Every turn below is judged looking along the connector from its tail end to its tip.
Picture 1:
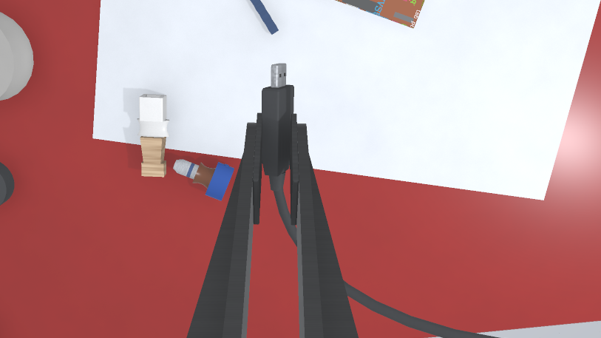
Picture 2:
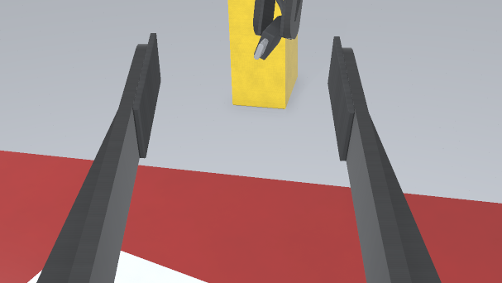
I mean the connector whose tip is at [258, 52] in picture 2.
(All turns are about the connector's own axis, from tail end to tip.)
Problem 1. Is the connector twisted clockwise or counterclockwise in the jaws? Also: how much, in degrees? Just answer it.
counterclockwise, 22.6°
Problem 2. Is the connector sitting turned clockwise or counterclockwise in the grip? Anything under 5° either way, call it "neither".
counterclockwise
